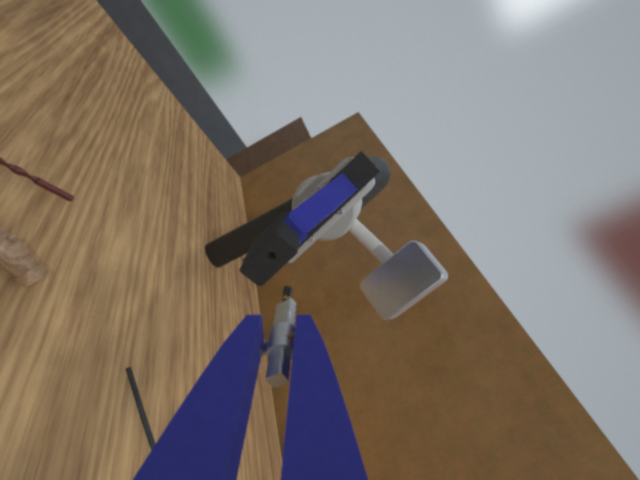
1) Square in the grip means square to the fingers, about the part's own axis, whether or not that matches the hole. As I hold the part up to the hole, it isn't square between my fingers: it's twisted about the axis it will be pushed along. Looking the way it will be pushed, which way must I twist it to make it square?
Clockwise
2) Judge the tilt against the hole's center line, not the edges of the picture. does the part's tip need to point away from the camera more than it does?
yes
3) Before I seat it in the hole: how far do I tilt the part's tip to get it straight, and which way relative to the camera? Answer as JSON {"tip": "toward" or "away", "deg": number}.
{"tip": "away", "deg": 5}
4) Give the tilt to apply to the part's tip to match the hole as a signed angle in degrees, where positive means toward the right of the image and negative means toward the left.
+3°
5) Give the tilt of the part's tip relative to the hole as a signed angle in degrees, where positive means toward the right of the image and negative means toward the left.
-3°
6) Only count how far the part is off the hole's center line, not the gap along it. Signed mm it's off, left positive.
-10.9 mm
